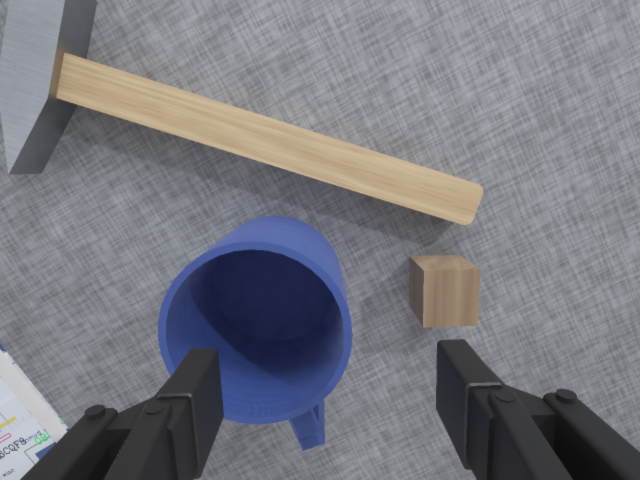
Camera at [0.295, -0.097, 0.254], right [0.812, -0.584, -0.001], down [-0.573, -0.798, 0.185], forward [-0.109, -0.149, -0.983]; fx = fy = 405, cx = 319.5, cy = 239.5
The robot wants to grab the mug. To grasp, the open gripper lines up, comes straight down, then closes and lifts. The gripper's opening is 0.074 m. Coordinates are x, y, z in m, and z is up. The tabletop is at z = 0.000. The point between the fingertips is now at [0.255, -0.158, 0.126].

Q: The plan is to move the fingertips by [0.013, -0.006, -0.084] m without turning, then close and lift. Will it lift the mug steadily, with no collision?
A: Yes.

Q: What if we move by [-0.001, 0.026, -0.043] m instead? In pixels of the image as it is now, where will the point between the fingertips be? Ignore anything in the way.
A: [289, 285]

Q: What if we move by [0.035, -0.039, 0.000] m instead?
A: [475, 410]

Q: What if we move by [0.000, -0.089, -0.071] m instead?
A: [419, 432]
